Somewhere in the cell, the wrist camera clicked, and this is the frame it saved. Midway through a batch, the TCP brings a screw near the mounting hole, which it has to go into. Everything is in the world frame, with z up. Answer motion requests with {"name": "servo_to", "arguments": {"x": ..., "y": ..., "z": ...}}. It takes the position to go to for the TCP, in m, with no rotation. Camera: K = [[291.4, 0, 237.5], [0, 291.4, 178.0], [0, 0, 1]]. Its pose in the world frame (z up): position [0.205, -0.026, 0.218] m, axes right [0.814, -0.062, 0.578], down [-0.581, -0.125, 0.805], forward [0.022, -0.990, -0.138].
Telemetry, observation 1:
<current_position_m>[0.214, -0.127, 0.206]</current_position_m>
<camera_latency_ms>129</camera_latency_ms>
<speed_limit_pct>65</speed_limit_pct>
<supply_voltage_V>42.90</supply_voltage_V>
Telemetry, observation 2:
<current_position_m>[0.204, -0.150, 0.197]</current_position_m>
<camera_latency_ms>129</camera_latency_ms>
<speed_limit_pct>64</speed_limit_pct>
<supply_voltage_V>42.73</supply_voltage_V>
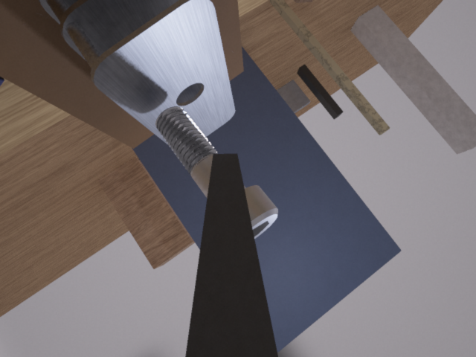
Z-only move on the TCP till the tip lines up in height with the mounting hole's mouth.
{"name": "servo_to", "arguments": {"x": 0.204, "y": -0.150, "z": 0.189}}

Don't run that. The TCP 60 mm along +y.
{"name": "servo_to", "arguments": {"x": 0.204, "y": -0.090, "z": 0.197}}

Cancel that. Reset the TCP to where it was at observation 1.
{"name": "servo_to", "arguments": {"x": 0.214, "y": -0.127, "z": 0.206}}
